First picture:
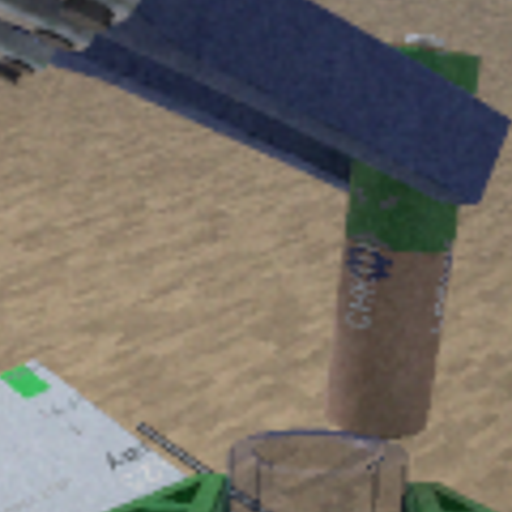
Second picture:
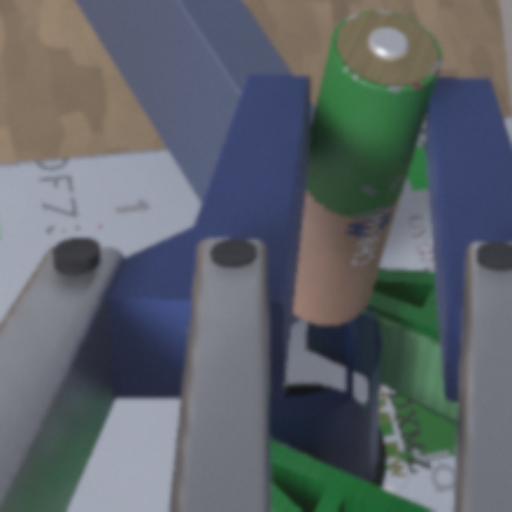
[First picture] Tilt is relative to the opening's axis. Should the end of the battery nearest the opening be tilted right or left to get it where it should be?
right
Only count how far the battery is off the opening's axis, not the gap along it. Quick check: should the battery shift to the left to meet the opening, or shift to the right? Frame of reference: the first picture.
It should shift to the left.
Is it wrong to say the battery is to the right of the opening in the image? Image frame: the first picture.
No
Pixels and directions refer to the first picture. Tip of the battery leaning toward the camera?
No
